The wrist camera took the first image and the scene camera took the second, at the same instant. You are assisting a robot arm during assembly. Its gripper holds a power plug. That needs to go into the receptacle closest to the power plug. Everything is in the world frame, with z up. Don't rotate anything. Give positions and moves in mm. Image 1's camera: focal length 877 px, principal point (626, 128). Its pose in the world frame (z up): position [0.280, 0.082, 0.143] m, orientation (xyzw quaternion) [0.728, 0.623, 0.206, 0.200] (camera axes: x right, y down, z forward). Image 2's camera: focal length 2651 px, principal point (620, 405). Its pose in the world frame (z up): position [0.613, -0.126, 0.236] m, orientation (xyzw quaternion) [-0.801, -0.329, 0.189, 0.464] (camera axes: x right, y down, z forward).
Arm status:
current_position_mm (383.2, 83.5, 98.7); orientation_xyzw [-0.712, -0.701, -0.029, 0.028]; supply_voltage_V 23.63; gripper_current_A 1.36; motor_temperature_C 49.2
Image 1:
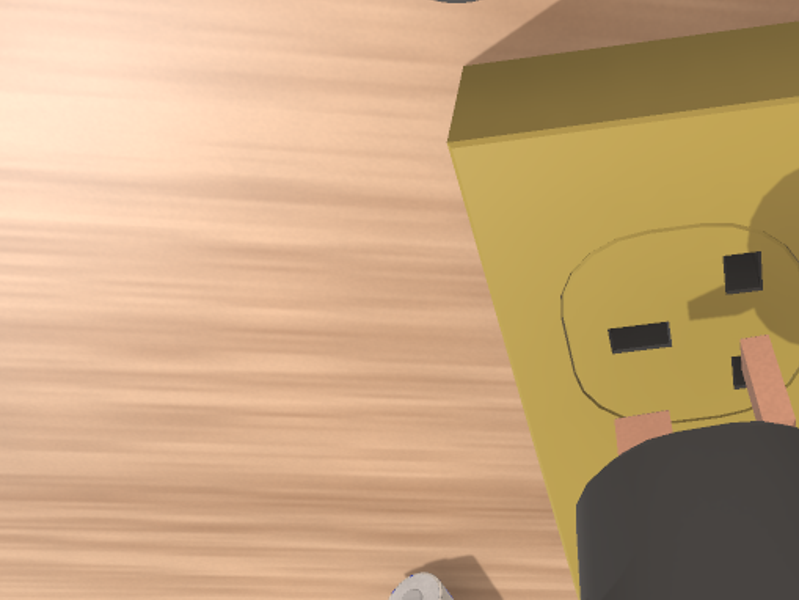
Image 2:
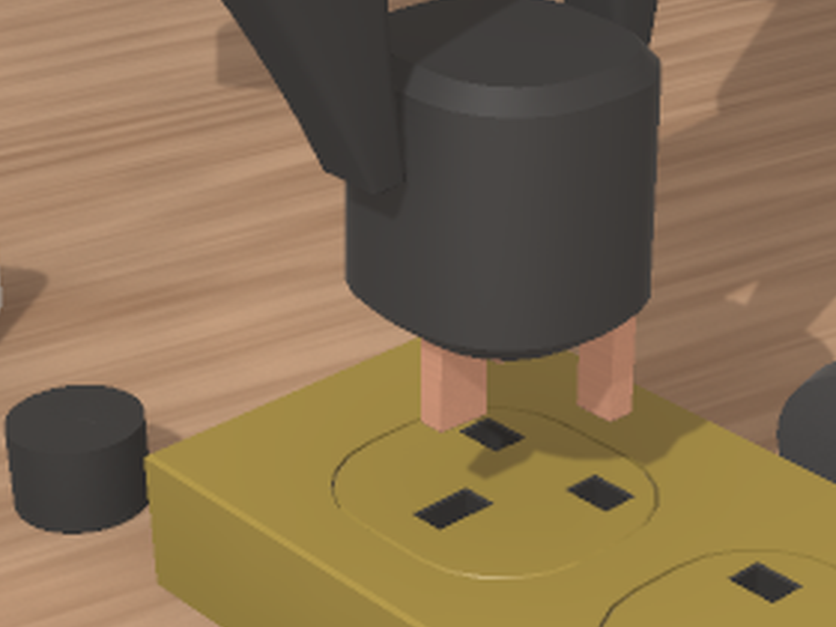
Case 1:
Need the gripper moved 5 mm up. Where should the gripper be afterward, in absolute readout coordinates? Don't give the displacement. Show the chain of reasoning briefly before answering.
Now at (383.2, 83.5, 98.7)
Move by (0.0, 0.0, 5.0)
x: 383.2 + 0.0 = 383.2
y: 83.5 + 0.0 = 83.5
z: 98.7 + 5.0 = 103.7
Final answer: (383.2, 83.5, 103.7)
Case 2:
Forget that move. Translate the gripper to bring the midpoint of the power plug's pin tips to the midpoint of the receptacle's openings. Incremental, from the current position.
(-1.5, 0.8, -14.3)
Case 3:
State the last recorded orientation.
[-0.712, -0.701, -0.029, 0.028]
